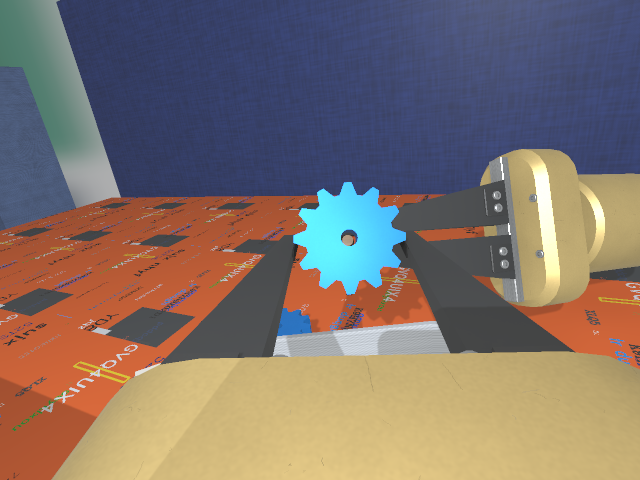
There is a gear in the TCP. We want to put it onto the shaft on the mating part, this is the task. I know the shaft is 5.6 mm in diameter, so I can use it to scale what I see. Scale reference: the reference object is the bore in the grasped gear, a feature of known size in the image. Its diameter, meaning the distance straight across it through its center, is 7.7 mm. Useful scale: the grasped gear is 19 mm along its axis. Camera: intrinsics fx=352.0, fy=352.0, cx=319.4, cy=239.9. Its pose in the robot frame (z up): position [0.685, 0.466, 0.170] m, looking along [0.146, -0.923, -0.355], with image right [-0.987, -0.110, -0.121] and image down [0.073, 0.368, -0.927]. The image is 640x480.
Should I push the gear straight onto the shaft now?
Yes. It's lined up and straight, so guide it straight on.
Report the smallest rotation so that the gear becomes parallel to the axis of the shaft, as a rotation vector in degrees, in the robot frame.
[0, 0, 0]
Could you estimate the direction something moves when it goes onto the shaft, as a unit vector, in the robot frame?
[0.10, -0.91, -0.40]
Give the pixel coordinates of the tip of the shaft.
[347, 240]
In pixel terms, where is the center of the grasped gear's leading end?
[348, 239]
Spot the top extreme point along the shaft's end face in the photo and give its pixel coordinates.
[347, 234]
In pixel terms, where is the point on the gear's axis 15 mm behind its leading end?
[349, 238]
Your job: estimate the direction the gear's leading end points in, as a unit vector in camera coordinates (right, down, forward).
[0.05, 0.05, 1.00]
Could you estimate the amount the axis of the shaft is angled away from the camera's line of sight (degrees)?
3.1°
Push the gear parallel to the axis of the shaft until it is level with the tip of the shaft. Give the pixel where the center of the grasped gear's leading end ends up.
[347, 240]
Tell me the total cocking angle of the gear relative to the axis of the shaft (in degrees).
0.3°
